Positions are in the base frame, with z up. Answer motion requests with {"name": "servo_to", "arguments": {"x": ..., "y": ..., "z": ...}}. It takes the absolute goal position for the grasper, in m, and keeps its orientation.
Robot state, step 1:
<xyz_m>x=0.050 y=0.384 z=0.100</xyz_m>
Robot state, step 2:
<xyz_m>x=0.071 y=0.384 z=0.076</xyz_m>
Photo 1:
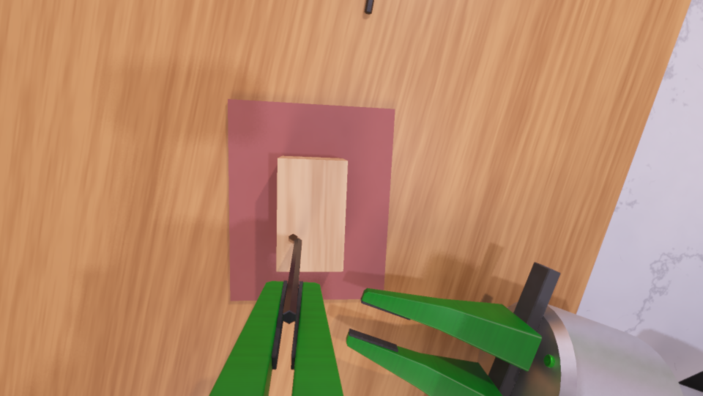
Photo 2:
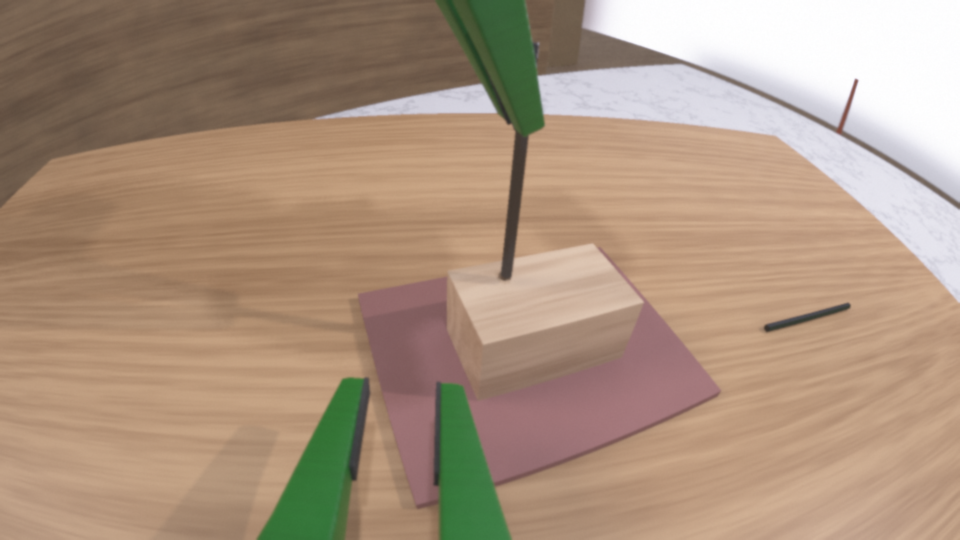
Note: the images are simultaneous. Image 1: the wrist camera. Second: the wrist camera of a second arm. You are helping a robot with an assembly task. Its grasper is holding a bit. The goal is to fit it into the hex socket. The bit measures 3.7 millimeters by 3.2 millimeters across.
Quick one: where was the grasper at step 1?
x=0.050 y=0.384 z=0.100
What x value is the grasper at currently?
0.071 m
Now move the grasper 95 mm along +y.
{"name": "servo_to", "arguments": {"x": 0.071, "y": 0.479, "z": 0.076}}
